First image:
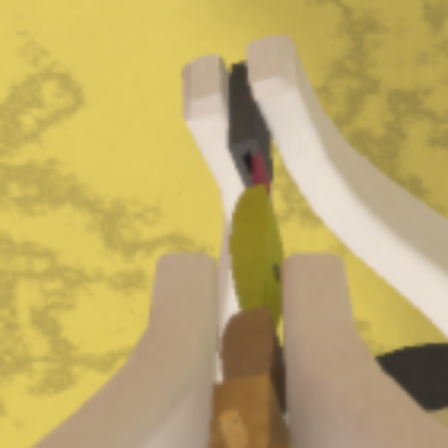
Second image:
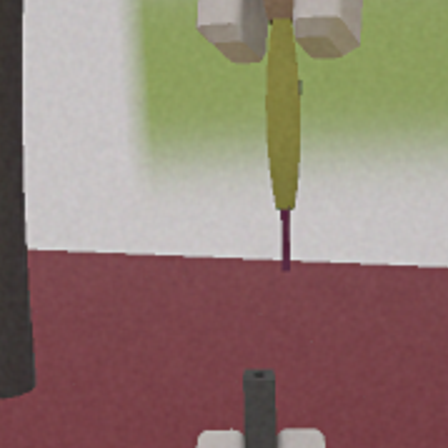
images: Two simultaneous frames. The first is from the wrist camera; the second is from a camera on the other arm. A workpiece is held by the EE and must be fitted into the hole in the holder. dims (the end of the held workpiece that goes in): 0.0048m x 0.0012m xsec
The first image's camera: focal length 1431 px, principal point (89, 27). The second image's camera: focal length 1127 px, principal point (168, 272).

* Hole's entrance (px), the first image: (250, 164)
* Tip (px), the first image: (260, 165)
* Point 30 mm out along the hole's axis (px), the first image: (249, 296)
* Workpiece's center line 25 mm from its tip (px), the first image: (257, 270)
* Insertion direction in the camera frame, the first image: [0.10, -0.48, 0.87]
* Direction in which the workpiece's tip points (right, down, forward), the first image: [0.12, -0.41, 0.90]
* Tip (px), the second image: (286, 271)
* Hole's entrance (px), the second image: (259, 374)
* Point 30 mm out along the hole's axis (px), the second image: (253, 156)
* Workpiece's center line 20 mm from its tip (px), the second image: (283, 132)
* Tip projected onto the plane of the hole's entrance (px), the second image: (288, 363)
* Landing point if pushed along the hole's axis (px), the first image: (260, 112)
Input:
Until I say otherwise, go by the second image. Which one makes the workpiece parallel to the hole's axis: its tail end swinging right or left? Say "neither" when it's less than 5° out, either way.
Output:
neither
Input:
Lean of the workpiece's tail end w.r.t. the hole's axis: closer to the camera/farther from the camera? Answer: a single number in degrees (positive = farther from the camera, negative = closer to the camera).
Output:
4
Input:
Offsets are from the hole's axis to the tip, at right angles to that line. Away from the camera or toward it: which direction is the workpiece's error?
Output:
Away from the camera.
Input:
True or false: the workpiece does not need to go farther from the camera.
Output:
True
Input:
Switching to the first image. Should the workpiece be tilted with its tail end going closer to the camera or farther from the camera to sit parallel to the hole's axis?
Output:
Farther
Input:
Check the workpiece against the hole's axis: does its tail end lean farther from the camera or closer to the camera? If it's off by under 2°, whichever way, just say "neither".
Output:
Closer
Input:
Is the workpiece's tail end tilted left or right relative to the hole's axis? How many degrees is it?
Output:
1° left
